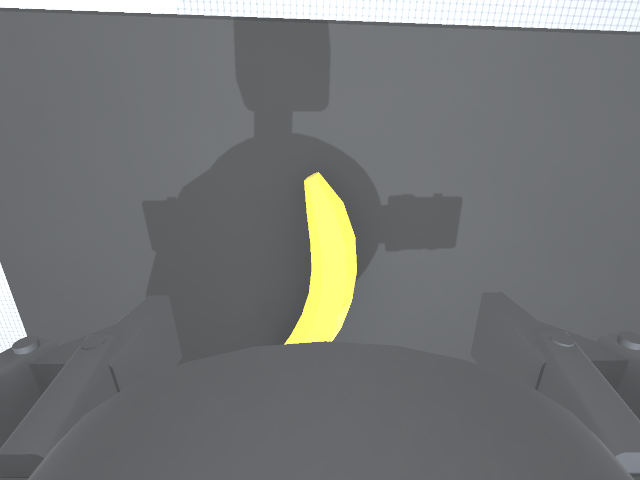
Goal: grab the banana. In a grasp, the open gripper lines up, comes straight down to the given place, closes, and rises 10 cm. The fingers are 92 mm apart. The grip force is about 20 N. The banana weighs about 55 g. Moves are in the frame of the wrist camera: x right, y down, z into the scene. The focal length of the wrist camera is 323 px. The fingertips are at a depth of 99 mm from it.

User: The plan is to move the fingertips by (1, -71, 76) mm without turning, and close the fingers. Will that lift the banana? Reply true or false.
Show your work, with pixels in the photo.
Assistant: Open fingertips: (240, 159) and (410, 157)
Their height above the table: 12 mm
Way in: clear.
Between the pads: nothing. They close 2 mm short of it.
Answer: false
